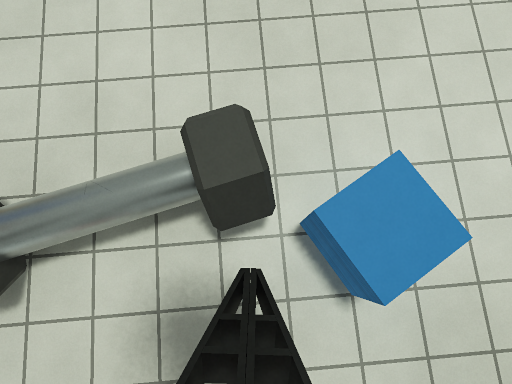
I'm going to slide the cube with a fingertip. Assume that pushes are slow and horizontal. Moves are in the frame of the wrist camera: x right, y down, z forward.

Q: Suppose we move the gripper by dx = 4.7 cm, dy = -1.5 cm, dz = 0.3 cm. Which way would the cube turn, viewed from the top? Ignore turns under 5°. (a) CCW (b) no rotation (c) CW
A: b
